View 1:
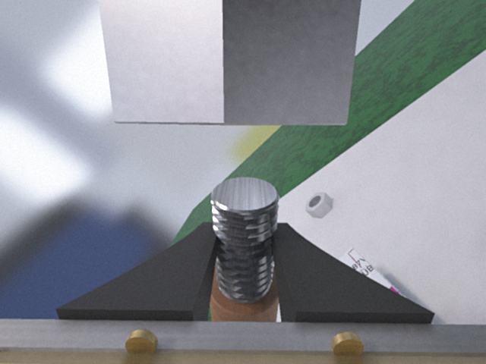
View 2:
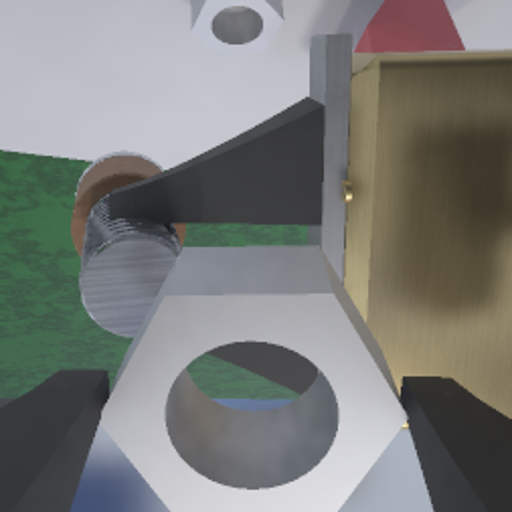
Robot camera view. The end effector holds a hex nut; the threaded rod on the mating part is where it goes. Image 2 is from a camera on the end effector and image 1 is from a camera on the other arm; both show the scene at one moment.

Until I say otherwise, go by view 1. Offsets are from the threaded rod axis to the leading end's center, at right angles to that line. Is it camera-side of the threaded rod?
Yes.

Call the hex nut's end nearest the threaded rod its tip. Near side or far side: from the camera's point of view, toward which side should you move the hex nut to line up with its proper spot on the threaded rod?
Far side

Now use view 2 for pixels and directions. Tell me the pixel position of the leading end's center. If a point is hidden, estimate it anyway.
(253, 350)

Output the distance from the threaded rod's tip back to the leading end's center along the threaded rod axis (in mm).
27.9 mm

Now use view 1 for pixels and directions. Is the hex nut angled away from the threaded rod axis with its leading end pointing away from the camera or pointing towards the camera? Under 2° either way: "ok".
towards

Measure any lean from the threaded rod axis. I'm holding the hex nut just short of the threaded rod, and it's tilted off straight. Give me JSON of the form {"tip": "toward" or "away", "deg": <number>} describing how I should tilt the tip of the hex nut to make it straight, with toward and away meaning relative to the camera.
{"tip": "away", "deg": 13}

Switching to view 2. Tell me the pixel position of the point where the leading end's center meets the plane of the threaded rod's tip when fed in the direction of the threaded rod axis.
(224, 290)

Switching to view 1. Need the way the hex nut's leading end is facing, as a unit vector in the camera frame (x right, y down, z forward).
[-0.01, 0.97, 0.25]

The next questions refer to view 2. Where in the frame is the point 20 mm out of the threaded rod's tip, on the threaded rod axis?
(142, 330)

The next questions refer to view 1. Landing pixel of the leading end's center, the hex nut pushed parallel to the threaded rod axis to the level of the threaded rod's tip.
(235, 226)

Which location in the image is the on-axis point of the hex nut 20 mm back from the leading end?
(233, 15)

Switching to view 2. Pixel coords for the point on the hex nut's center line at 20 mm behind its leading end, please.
(251, 417)

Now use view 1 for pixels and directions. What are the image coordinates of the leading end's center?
(233, 123)

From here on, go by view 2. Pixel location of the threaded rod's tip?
(137, 288)

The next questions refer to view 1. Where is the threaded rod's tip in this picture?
(244, 191)

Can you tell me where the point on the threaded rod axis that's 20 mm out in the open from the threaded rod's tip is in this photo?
(245, 134)
